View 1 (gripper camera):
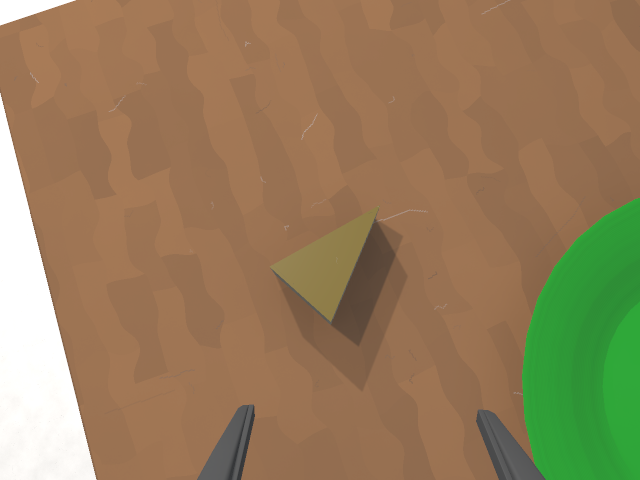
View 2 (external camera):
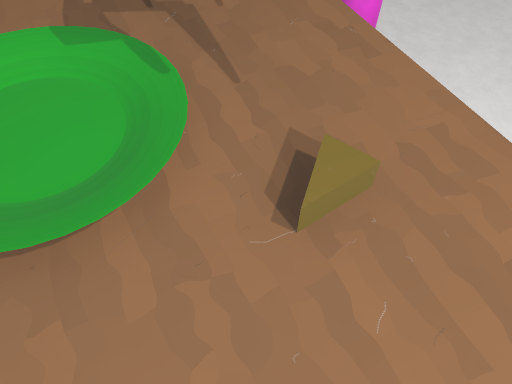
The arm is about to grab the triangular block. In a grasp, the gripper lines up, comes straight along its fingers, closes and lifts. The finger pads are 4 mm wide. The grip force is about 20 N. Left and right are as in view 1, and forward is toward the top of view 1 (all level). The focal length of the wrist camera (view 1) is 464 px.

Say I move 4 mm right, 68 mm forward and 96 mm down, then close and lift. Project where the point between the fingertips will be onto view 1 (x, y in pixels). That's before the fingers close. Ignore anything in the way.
(355, 247)

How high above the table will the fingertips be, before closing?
32 mm

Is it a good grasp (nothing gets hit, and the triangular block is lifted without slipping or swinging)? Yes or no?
No

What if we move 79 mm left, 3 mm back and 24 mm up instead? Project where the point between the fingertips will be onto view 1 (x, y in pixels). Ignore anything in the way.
(22, 437)

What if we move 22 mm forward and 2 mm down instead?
(362, 330)

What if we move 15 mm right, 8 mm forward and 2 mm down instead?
(415, 380)

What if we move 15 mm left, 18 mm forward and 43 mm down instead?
(315, 346)

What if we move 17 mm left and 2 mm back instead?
(301, 418)

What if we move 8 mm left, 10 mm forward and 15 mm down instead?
(336, 372)
